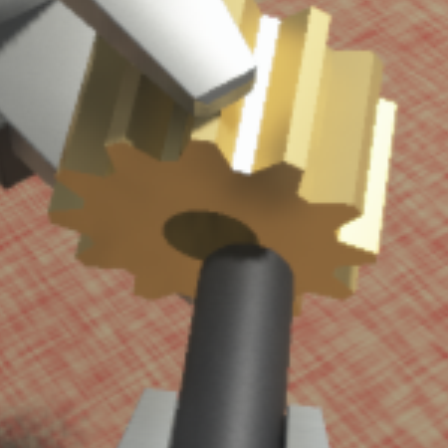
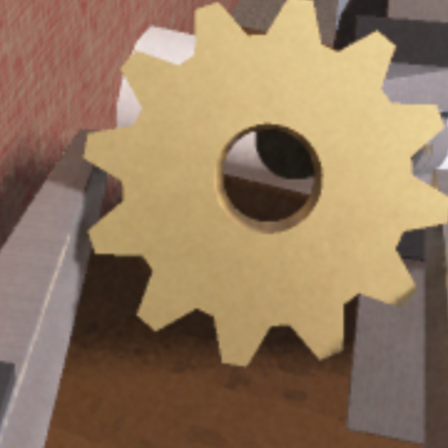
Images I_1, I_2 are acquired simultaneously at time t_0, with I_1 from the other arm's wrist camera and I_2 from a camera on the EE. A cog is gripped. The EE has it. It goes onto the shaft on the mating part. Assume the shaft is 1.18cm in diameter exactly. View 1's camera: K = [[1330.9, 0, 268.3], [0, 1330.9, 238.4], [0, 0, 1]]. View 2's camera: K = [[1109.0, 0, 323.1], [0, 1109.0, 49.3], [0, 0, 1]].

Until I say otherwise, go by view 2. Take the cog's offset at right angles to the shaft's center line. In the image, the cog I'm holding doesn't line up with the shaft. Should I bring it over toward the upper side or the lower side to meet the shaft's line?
upper
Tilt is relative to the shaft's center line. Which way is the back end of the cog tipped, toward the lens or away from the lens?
Toward the lens
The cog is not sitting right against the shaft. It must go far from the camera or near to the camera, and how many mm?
Near to the camera, by 0.8 mm.
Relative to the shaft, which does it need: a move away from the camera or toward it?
toward
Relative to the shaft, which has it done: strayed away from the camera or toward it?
away
